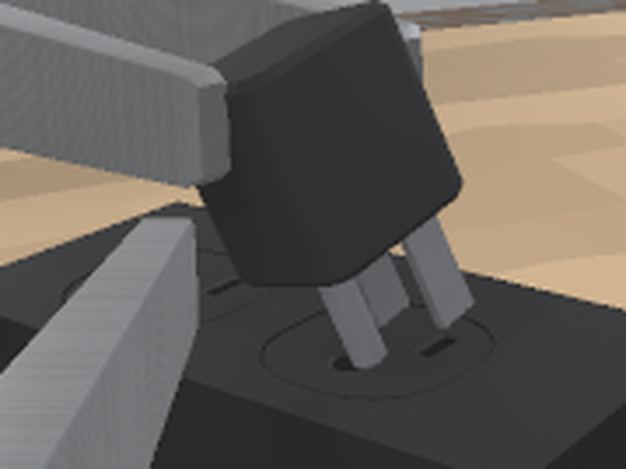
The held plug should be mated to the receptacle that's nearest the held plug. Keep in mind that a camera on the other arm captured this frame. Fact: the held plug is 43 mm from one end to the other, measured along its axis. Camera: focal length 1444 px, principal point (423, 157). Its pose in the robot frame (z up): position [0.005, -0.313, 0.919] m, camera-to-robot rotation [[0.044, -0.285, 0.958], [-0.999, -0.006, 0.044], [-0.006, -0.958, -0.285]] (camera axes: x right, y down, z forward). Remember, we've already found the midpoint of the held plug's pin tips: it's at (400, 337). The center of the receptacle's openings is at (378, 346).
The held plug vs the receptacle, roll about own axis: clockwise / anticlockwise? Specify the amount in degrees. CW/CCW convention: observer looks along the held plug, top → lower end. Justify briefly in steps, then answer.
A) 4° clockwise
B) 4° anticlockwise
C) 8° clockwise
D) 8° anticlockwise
Across its lower end, its midline runs from (360, 371) to (438, 305)
Matched to the receptacle, that would run from (365, 371) to (432, 305)
So it's rolled about 8° clockwise
Answer: C

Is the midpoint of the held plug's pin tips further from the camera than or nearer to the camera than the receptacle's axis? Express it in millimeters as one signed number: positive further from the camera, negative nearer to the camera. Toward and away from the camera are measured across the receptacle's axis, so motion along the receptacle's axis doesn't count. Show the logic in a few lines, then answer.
Lower end at (400, 337), receptacle at (378, 346)
Gap along the axis ≈ 3.8 mm
Pushed straight in, it lands at (400, 363)
Its miss has a component of 16.8 px nearer to the camera
Scale that way ≈ 3.06 px/mm
Offset = 16.8 / 3.06 = 5.5 mm
Answer: -5.5

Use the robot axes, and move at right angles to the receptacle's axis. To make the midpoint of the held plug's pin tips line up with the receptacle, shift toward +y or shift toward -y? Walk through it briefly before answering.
Move to the right ≈ -3.0 mm, along [0.07, -1.00, 0.00]
Move further from the camera ≈ 5.5 mm, along [1.00, 0.07, 0.00]
y: -3.0 × -1.0 + 5.5 × 0.07 = 3.4 mm
Answer: +y

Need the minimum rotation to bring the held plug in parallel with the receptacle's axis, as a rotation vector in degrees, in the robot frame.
[22, 1, 0]

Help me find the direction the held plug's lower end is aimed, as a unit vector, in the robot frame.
[0.02, -0.37, -0.93]

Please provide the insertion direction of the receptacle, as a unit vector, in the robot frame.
[0.00, 0.00, -1.00]

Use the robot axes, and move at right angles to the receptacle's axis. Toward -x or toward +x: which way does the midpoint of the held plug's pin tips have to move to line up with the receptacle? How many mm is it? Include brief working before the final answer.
Move to the right ≈ -3.0 mm, along [0.07, -1.00, 0.00]
Move further from the camera ≈ 5.5 mm, along [1.00, 0.07, 0.00]
x: -3.0 × 0.07 + 5.5 × 1.0 = 5.3 mm
Answer: 5.3 mm +x
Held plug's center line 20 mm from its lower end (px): (341, 206)
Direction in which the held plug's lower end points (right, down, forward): [0.38, 0.89, 0.27]
